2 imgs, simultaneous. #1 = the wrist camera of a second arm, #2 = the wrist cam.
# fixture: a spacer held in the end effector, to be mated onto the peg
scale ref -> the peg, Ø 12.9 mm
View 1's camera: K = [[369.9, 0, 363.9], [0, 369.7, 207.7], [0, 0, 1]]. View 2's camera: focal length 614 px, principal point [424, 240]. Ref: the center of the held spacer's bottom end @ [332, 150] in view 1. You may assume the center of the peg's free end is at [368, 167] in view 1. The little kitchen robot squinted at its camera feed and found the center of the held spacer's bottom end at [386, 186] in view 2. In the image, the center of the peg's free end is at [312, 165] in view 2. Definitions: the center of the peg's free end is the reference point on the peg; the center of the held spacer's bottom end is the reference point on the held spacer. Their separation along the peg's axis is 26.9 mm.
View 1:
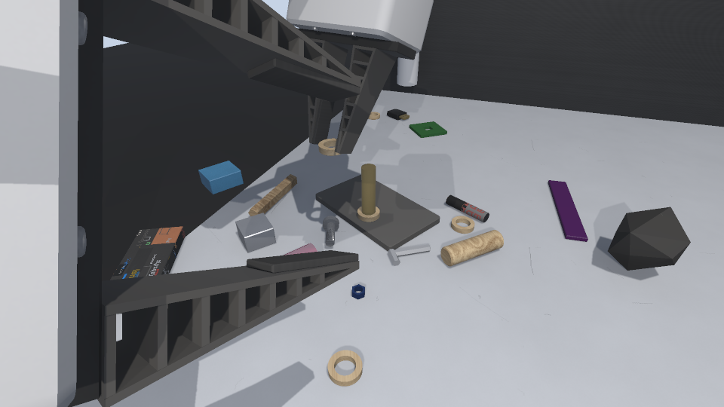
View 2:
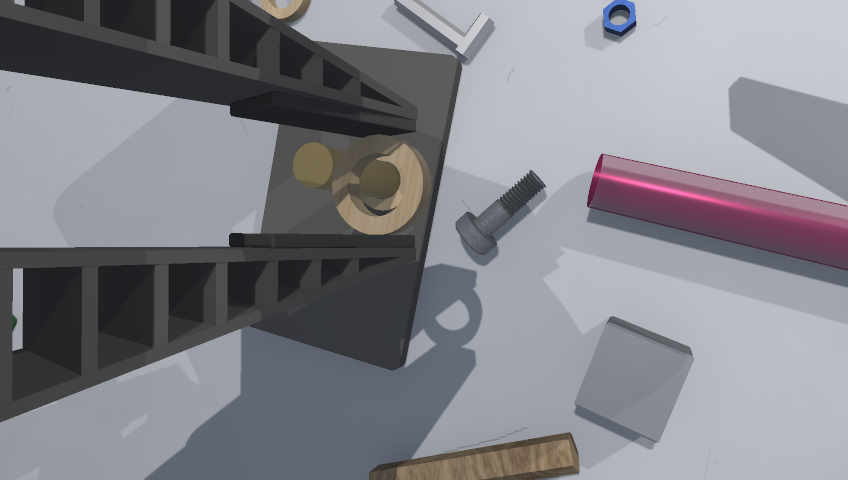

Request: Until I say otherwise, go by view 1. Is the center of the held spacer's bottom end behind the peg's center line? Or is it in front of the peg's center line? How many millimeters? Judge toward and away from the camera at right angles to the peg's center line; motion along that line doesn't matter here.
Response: In front, 21.0 mm
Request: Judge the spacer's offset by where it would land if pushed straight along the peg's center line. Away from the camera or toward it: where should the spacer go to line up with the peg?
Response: Away from it
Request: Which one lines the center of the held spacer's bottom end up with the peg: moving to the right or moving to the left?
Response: Right
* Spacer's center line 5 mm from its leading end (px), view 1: [332, 144]
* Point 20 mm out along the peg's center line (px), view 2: [270, 156]
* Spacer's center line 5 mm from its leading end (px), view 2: [376, 184]
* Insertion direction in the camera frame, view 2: [0.36, 0.00, 0.93]
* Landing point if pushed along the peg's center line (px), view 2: [429, 194]
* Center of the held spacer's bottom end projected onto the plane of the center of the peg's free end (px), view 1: [334, 179]
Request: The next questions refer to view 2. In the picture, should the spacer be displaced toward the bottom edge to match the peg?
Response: No
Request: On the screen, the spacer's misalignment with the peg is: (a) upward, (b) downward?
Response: (b) downward
